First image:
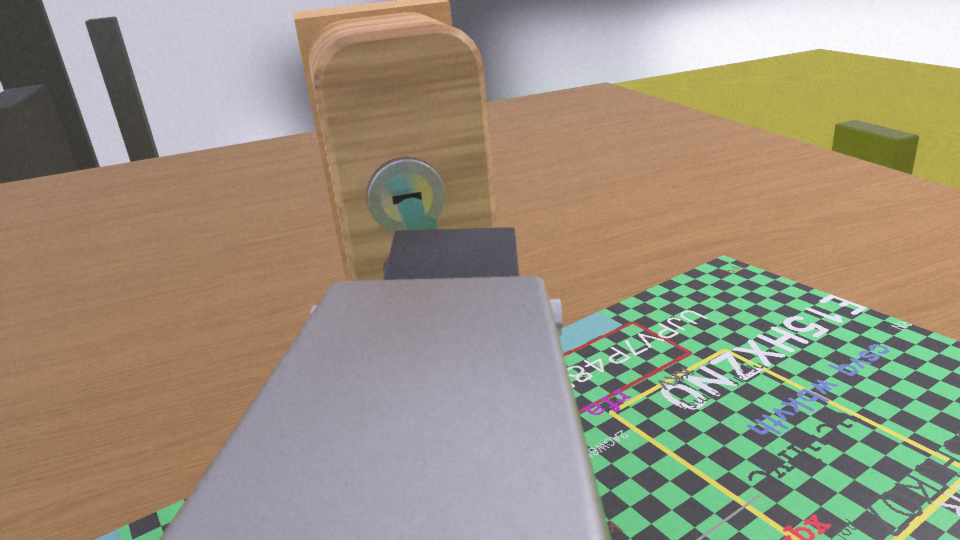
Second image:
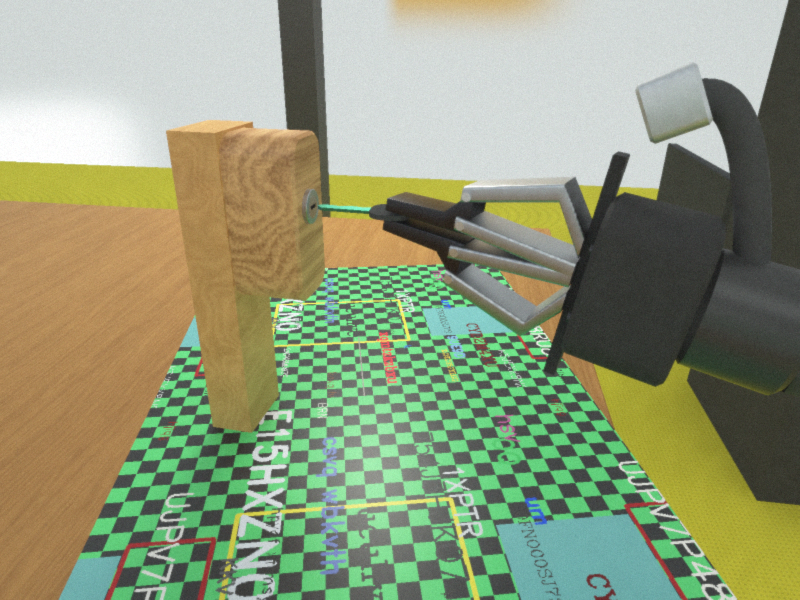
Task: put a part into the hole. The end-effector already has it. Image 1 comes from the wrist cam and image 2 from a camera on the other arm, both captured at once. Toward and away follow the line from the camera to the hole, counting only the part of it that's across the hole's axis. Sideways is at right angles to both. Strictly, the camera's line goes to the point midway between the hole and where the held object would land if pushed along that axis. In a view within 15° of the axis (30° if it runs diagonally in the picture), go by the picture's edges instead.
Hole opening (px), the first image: (407, 198)
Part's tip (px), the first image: (409, 201)
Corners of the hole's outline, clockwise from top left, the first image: (391, 196), (421, 191), (422, 199), (393, 204)
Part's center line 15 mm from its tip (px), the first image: (420, 222)
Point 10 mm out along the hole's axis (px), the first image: (413, 211)
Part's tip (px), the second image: (318, 206)
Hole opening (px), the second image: (313, 206)
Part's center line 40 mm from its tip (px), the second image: (387, 211)
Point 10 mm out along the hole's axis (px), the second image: (329, 207)
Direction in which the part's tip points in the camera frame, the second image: [-0.98, -0.10, 0.19]
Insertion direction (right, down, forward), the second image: [-0.98, -0.10, 0.19]
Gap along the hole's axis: 3 mm
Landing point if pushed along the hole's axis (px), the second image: (313, 206)
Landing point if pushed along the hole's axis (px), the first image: (407, 197)
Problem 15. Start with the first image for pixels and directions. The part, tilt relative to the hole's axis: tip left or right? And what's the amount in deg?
0°
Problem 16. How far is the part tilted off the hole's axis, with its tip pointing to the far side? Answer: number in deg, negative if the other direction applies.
0
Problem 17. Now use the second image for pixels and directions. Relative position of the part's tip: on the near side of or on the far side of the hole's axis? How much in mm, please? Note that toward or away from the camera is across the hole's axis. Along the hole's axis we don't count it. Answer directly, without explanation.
0 mm
